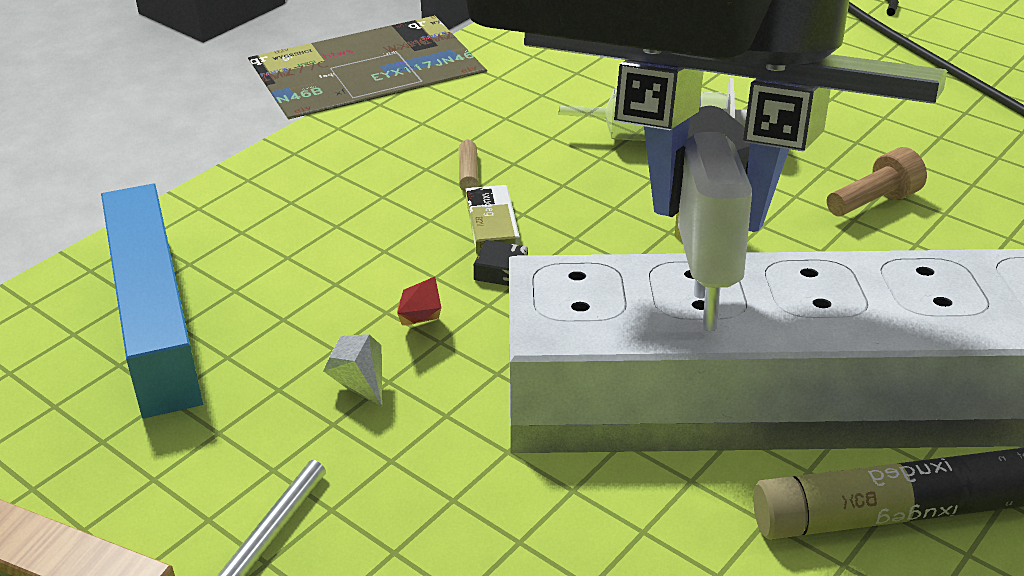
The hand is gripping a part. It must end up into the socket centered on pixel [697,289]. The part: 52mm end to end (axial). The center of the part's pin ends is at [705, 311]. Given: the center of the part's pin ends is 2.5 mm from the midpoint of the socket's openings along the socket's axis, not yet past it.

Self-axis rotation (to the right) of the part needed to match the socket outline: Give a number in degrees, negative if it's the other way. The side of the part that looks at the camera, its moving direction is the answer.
0

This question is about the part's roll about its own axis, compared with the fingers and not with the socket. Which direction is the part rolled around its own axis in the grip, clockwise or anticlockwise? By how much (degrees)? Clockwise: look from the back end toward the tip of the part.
anticlockwise, 24°

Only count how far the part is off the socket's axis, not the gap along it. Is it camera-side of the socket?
Yes.

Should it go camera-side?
No.

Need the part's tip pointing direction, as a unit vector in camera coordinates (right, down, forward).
[0.01, 0.86, 0.51]

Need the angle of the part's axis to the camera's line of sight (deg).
58°

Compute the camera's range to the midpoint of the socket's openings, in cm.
40.6 cm

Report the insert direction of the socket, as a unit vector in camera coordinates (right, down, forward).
[0.01, 0.86, 0.51]

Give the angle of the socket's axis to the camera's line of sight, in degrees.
59°

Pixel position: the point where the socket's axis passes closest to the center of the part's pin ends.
[697, 282]

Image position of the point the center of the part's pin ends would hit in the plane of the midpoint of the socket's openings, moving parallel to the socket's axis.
[704, 318]
